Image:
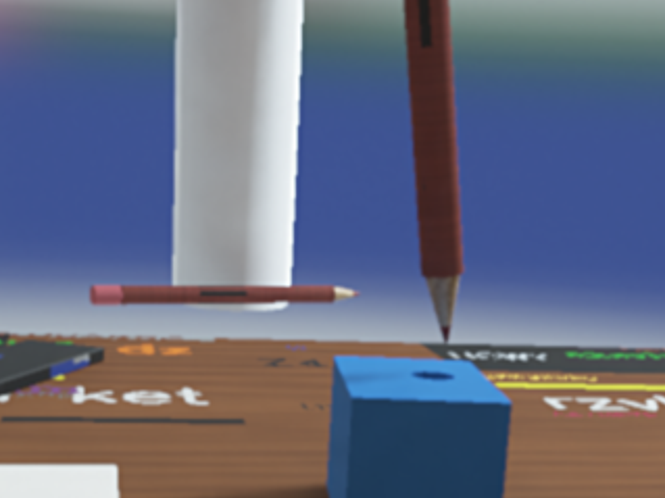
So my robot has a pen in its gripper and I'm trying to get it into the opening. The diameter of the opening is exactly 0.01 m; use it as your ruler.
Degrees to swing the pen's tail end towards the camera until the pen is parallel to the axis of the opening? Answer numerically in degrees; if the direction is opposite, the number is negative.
-9

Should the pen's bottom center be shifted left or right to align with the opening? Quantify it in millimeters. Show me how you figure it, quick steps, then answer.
Bottom at [446, 341], opening at [432, 375]
Gap along the axis ≈ 7.2 mm
Pushed straight in, it lands at [443, 372]
Its miss has a component of 11.1 px right
Scale that way ≈ 4.4 px/mm
Offset = 11.1 / 4.4 = 2.5 mm
Final answer: left, 2.5 mm

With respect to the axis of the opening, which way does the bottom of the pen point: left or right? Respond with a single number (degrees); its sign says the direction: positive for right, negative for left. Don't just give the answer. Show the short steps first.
Bottom at [446, 341]
50 mm back along its center line: [433, 119]
If it were straight, that would be at [463, 117]
The difference has a component of 29.6 px left
At about 4.62 px/mm, that's 29.6 / 4.62 = 6.4 mm
Its tail end leans asin(6.4 / 50) = 7° that way, so its bottom points right
Final answer: 7

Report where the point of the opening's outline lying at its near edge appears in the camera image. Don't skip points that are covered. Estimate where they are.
[432, 379]

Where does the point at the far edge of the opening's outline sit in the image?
[432, 371]

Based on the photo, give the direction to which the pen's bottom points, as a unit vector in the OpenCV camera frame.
[0.09, 0.94, 0.34]

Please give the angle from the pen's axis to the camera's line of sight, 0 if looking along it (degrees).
73°
